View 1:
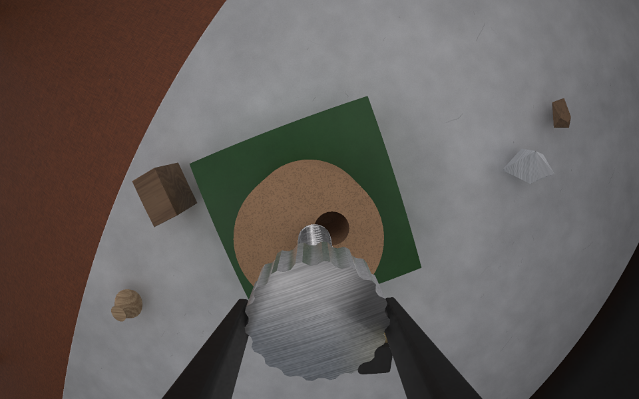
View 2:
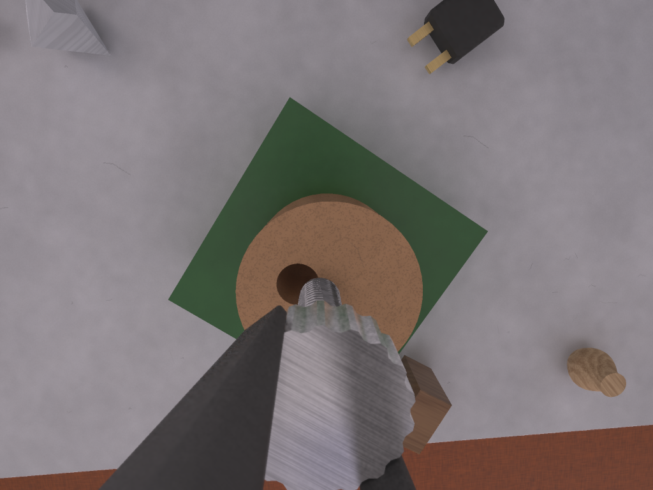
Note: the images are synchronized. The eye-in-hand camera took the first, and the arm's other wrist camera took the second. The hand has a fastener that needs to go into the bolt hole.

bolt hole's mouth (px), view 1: (331, 228)
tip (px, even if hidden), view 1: (314, 239)
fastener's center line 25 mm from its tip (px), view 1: (314, 254)
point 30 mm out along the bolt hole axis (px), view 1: (335, 244)
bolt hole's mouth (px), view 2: (298, 284)
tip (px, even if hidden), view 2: (319, 296)
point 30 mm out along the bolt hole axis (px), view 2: (294, 305)
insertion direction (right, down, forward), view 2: [-0.02, -0.19, 0.98]
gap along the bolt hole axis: 3.4 mm
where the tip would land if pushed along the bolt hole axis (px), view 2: (319, 294)
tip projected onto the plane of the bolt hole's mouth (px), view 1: (314, 237)
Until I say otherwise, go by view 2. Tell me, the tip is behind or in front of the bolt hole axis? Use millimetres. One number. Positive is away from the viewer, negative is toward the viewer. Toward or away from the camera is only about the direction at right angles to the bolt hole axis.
4.1
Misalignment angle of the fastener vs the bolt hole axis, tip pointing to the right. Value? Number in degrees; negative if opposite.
0
